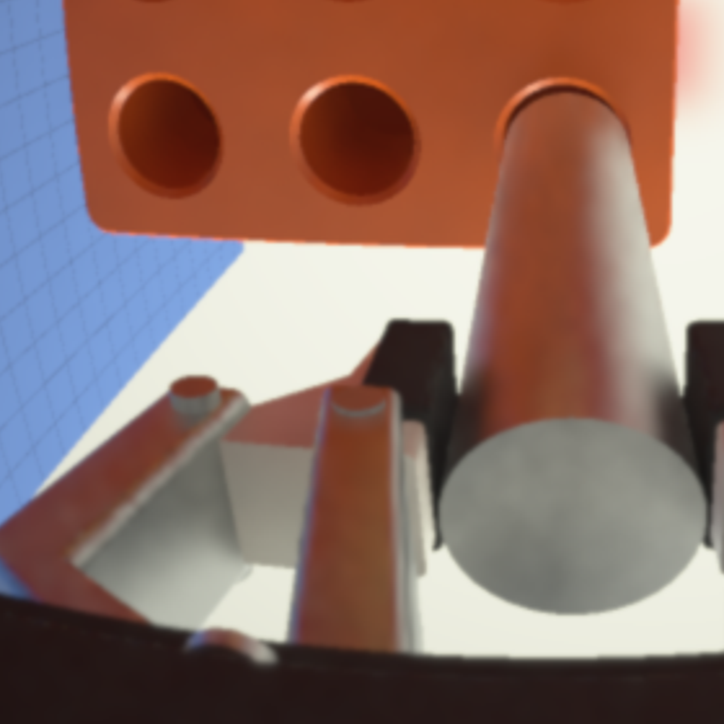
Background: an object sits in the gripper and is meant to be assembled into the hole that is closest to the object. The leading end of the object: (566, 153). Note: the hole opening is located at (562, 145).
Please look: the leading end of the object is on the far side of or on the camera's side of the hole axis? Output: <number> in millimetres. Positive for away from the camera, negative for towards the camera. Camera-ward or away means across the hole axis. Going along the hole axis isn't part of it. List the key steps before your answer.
Tip at (566, 153), hole at (562, 145)
Gap along the axis ≈ 11.1 mm
Pushed straight in, it lands at (566, 136)
Its miss has a component of 8.6 px towards the camera
Scale that way ≈ 4.63 px/mm
Offset = 8.6 / 4.63 = 1.9 mm
Answer: -1.9
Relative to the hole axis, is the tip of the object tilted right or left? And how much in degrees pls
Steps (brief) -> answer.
Tip at (566, 153)
50 mm back along its center line: (567, 260)
If it were straight, that would be at (565, 260)
The difference has a component of 1.9 px right
At about 6.89 px/mm, that's 1.9 / 6.89 = 0.3 mm
Its tail end leans asin(0.3 / 50) = 0° that way
Answer: 0°
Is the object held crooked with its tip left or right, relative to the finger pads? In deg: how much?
0°
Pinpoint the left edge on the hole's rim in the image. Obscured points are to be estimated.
(501, 143)
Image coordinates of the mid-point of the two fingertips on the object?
(570, 388)
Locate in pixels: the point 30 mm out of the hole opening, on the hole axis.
(561, 196)
